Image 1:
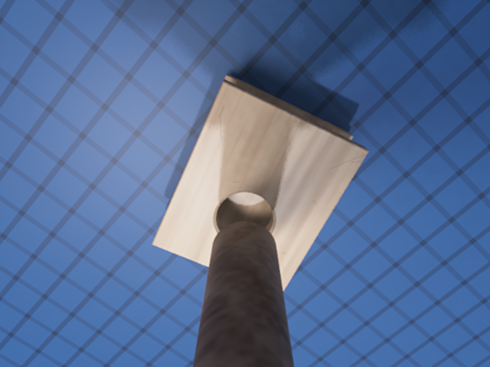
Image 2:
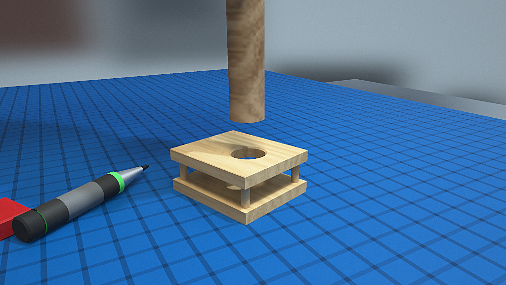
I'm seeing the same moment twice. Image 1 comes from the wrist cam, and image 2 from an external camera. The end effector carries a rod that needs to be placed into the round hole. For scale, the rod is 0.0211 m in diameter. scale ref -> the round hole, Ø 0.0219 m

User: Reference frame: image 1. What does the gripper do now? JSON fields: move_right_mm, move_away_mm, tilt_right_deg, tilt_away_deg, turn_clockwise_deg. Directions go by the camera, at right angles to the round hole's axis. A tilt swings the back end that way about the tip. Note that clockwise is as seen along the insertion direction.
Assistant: {"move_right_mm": 0.1, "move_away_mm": 0.0, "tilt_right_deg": 0, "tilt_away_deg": 0, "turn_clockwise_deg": 0}
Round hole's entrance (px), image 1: (244, 220)
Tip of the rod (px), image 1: (244, 250)
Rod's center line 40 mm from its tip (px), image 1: (243, 342)
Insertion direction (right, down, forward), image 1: [0.00, -0.36, 0.93]
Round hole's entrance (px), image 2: (247, 152)
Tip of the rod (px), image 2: (247, 118)
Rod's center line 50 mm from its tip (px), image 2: (245, 31)
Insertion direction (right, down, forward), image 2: [0.01, 0.95, 0.32]
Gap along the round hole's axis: 2.2 cm
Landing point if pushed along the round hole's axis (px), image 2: (247, 152)
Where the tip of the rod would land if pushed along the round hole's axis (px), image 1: (244, 220)
